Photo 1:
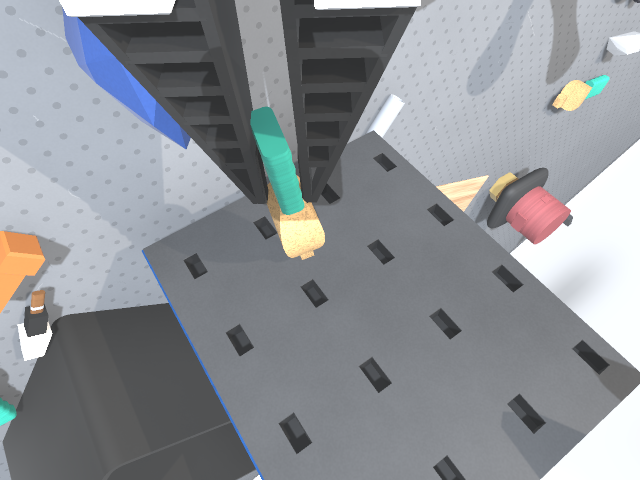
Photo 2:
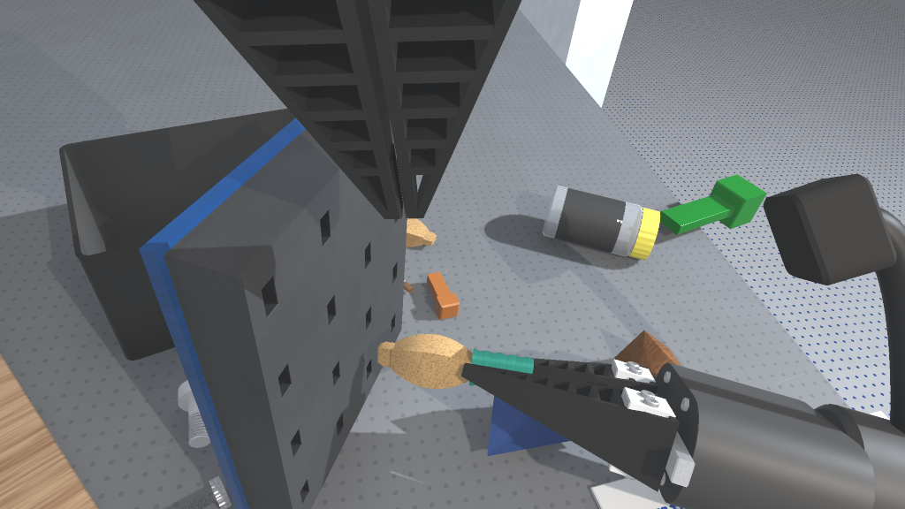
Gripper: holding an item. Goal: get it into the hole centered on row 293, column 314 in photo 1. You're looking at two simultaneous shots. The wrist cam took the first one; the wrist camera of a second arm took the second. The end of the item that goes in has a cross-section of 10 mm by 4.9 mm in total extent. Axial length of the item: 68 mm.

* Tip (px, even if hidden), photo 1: (304, 249)
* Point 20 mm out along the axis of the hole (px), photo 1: (311, 266)
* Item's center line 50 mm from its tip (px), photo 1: (281, 174)
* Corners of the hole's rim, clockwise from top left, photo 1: (300, 286), (312, 279), (328, 299), (316, 307)
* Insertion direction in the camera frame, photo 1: [0.02, 0.57, 0.82]
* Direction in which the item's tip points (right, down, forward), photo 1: [0.09, 0.46, 0.88]
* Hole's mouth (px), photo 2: (368, 318)
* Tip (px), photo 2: (378, 353)
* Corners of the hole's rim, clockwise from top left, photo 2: (371, 306), (371, 322), (366, 330), (365, 314)
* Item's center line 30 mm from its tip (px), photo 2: (444, 363)
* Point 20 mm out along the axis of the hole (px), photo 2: (411, 331)
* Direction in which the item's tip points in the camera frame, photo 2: [-0.99, -0.13, 0.10]
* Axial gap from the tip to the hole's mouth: 0.7 cm
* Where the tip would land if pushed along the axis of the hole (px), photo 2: (363, 348)
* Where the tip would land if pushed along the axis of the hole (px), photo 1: (305, 259)
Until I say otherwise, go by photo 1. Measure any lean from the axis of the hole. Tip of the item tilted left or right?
Right
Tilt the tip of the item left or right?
Left
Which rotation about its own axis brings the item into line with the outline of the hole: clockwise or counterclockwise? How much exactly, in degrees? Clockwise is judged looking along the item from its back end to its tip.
Counterclockwise, 14°
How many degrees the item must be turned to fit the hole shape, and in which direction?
14° counterclockwise
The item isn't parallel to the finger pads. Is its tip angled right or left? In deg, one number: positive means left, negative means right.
-4
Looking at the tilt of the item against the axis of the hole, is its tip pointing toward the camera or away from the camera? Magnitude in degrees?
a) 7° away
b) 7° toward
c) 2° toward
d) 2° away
a
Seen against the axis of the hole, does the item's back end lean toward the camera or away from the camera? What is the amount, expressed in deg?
Toward, 7°
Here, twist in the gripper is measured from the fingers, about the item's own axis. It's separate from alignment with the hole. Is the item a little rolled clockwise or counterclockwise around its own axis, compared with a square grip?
Counterclockwise
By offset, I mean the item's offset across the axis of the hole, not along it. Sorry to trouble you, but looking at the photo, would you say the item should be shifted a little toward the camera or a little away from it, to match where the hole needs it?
toward
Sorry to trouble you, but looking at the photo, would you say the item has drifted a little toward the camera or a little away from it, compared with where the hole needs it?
away
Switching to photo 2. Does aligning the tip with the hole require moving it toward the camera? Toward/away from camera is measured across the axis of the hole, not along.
Yes
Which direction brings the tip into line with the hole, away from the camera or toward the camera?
Toward
